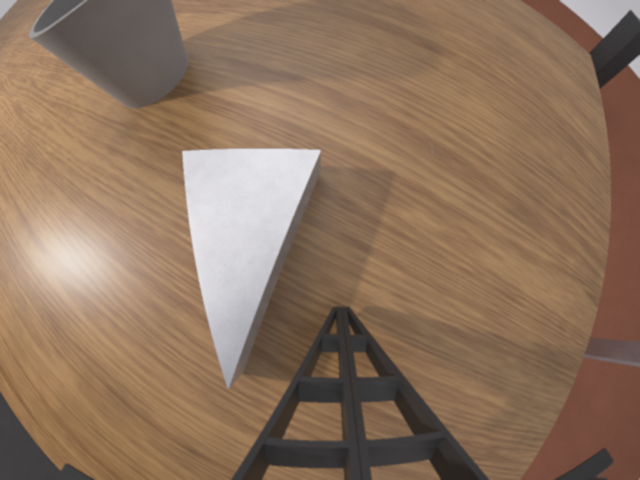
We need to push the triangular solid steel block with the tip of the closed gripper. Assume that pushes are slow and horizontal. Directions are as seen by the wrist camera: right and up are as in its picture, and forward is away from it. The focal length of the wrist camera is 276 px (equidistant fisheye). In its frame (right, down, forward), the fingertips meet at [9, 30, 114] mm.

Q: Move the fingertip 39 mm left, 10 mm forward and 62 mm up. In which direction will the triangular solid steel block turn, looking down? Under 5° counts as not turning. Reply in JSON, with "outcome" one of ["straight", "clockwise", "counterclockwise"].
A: {"outcome": "counterclockwise"}
